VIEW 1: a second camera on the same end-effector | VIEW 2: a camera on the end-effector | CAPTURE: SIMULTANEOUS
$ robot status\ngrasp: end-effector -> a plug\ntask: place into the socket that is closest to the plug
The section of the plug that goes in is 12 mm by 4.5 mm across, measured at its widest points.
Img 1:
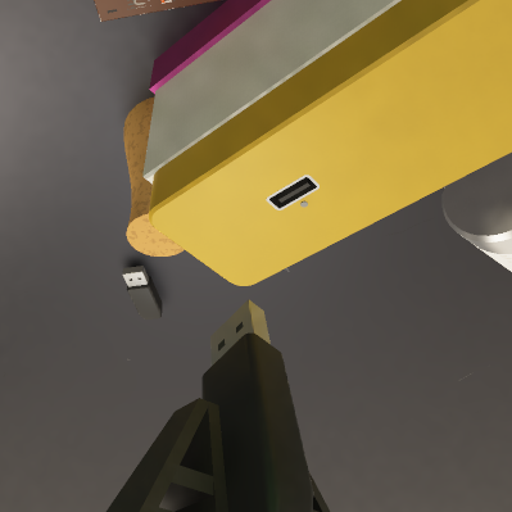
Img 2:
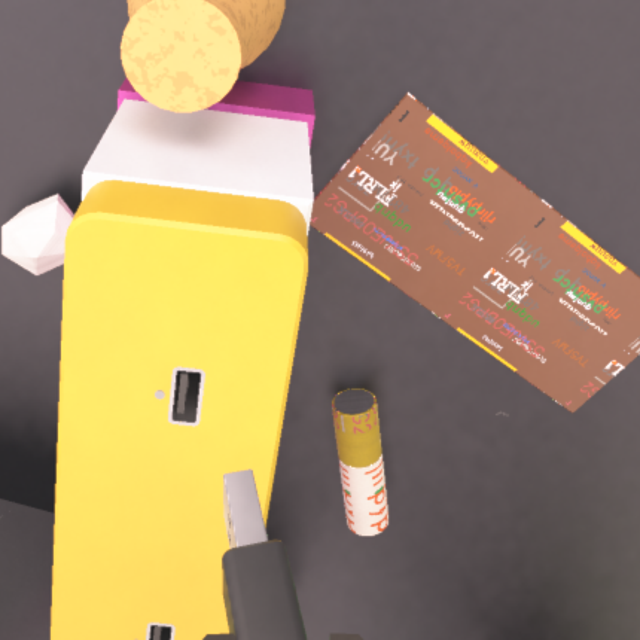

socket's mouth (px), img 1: (292,193)
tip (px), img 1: (236,323)
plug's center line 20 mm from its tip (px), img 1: (245,399)
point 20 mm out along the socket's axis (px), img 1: (303,252)
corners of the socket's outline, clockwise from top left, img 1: (268,199), (306,176), (317,186), (279,208)
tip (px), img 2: (237,492)
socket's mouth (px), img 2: (186,396)
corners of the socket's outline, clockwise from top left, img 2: (176,369), (201,372), (195,423), (171,420)
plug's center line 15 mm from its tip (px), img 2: (256,587)
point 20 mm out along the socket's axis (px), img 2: (174,466)
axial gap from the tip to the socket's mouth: 38.3 mm
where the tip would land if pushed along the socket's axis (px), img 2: (247,350)
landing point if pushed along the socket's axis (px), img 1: (230,193)

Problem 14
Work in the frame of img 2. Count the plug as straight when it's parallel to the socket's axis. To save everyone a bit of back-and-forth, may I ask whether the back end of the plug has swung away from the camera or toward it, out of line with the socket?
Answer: Away

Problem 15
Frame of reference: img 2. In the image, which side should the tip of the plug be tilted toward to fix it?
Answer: Right

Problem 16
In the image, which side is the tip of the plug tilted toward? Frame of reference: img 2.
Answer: Left

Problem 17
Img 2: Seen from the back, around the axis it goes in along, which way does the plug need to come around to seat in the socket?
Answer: Clockwise

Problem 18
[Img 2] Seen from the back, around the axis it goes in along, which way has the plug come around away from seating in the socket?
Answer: Counterclockwise

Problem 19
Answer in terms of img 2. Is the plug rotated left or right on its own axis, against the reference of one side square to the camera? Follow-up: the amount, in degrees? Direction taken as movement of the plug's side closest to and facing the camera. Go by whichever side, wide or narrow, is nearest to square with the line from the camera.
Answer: right, 6°

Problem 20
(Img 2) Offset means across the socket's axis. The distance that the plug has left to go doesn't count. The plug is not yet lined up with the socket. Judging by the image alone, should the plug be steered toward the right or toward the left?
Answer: Toward the left

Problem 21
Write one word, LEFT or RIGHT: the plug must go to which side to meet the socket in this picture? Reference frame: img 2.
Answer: LEFT

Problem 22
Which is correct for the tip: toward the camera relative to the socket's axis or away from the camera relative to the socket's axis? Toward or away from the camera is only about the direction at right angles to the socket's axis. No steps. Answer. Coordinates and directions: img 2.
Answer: toward

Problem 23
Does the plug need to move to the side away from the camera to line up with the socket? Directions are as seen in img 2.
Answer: Yes

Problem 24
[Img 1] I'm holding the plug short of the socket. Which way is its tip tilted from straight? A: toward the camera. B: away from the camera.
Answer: B

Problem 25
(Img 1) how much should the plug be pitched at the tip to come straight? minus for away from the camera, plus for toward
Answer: +21°
